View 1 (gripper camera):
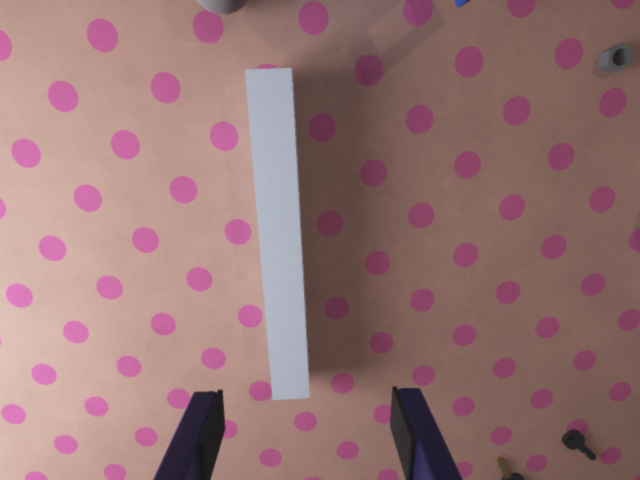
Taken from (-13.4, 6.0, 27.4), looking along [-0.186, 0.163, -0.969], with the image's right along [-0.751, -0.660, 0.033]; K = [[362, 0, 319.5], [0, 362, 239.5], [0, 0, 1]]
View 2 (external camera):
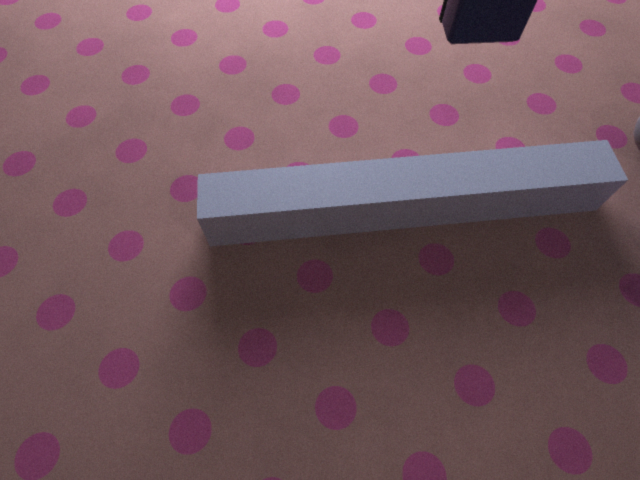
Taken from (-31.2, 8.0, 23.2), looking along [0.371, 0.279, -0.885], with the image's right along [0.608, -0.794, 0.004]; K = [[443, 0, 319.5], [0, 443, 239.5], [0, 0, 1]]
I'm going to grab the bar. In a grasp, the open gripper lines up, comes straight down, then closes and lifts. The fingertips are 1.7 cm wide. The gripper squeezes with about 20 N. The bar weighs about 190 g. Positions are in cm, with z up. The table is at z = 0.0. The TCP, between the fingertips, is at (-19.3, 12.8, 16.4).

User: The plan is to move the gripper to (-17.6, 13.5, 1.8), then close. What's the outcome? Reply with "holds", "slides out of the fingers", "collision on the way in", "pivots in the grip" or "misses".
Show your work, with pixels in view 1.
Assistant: Open fingertips: (245, 265) and (324, 264)
Their height above the table: 1.8 cm
Way in: clear.
The fingers overlap it by 1.4 cm from their tips.
Width at the pads: 2.8 cm
Once gripped, the pads press on it head-on.
Weight: about 190 g
Center of mass: (282, 246), 1.4 cm horizontally from the middle of where it's gripped
The pads can hold that.
Answer: holds
